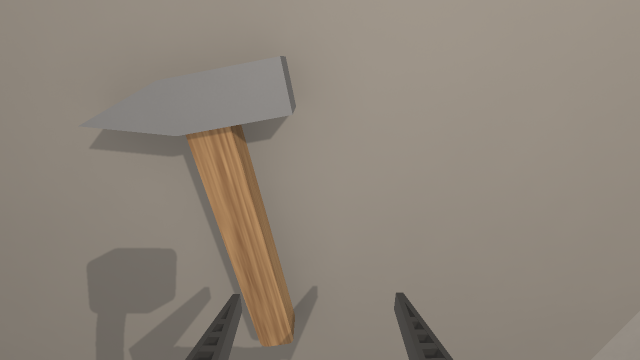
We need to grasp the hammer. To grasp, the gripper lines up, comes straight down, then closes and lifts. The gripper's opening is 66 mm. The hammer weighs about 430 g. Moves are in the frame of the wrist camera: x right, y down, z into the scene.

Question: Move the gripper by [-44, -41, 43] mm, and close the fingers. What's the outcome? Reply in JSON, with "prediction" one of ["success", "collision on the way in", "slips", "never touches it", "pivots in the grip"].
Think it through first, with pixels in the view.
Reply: Open fingertips: [183, 200] and [298, 199]
Their height above the table: 10 mm
Way in: clear.
The fingers overlap it by 9 mm from their tips.
Width at the pads: 24 mm
Once gripped, the pads press on it about 10° from head-on.
Weight: about 430 g
Center of mass: [214, 115], 49 mm horizontally from the middle of where it's gripped
That's more twist than the pads can resist.
Answer: {"prediction": "pivots in the grip"}

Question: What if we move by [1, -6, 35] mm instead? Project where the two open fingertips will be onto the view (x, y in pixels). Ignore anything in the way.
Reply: [259, 264] and [380, 263]

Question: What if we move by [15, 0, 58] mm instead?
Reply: [290, 264] and [396, 263]

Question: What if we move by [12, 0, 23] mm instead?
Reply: [276, 283] and [407, 281]

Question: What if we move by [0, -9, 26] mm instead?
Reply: [254, 264] and [382, 263]
